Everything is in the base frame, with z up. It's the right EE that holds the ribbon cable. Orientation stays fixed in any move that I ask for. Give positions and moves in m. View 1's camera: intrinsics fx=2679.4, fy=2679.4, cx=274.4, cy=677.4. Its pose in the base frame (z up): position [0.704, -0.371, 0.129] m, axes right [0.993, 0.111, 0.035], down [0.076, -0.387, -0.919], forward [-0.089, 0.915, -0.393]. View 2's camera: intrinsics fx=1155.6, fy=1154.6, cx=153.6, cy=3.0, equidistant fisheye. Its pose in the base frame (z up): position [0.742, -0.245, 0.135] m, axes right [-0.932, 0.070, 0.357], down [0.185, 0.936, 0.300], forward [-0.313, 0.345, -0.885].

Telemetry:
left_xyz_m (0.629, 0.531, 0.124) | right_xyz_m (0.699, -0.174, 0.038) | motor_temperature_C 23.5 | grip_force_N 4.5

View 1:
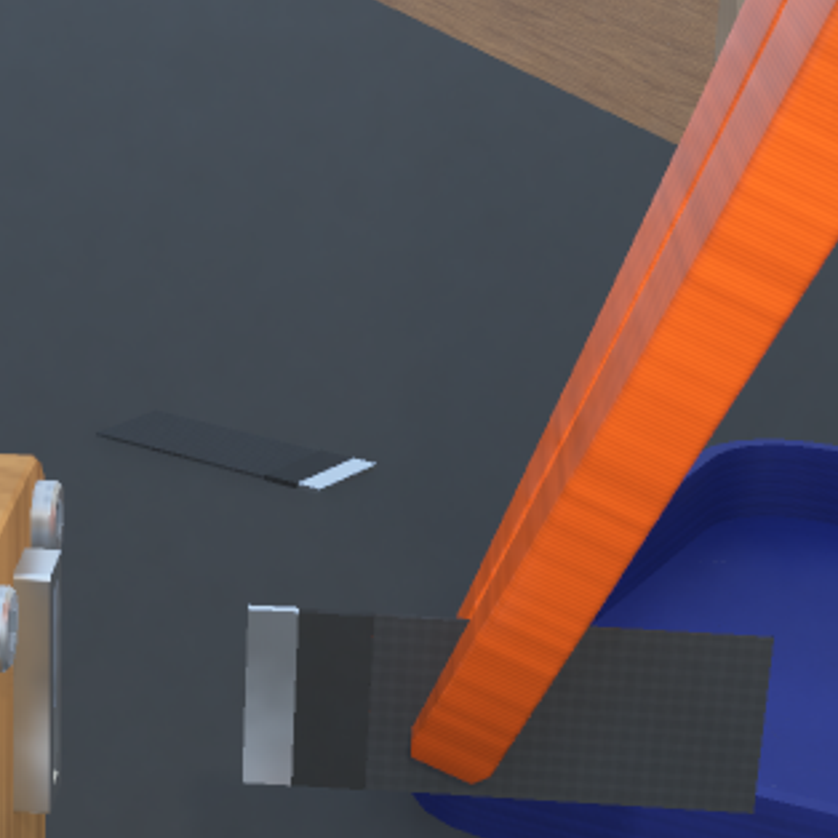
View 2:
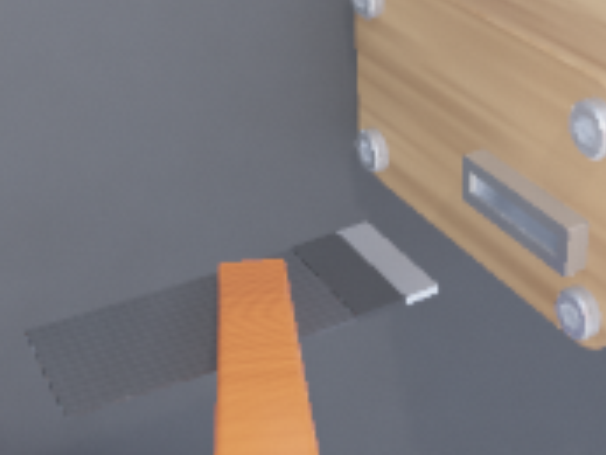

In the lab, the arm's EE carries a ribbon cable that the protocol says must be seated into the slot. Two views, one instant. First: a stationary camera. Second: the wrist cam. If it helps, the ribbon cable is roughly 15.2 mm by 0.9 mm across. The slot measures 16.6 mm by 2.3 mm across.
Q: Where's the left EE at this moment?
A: (0.629, 0.531, 0.124)

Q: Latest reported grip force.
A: 4.5 N
